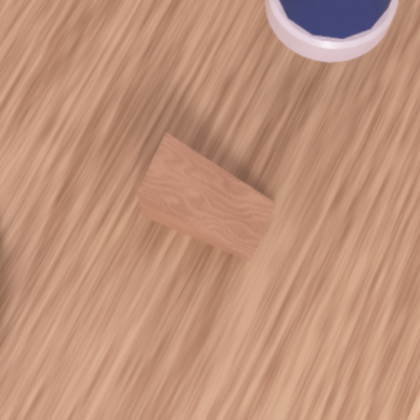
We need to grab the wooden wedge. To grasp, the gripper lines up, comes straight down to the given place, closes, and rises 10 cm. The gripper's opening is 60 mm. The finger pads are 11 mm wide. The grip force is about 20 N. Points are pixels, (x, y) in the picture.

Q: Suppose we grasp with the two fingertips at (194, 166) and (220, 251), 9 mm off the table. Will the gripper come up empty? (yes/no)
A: yes
